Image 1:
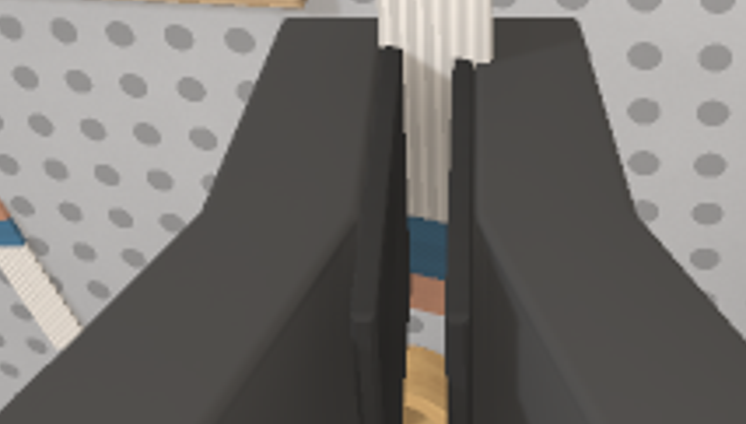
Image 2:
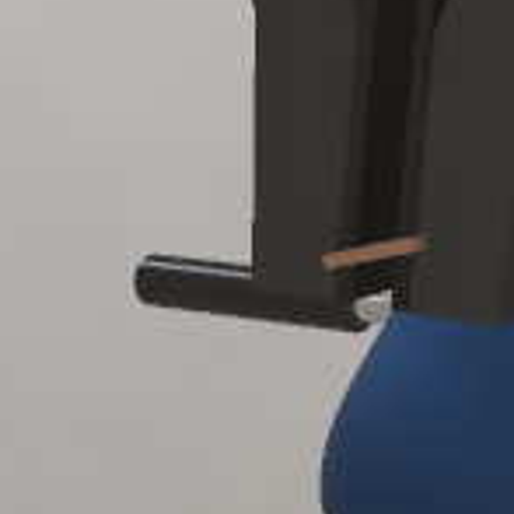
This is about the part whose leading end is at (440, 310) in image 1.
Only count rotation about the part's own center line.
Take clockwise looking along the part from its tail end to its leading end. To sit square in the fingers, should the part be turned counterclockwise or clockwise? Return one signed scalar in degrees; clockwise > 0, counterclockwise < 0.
-19
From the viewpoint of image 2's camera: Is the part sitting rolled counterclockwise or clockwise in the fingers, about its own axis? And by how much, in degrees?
counterclockwise, 19°
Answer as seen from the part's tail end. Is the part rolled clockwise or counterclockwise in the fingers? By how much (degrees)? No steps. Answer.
clockwise, 19°
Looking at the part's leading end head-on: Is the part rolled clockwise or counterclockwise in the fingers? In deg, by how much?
counterclockwise, 19°
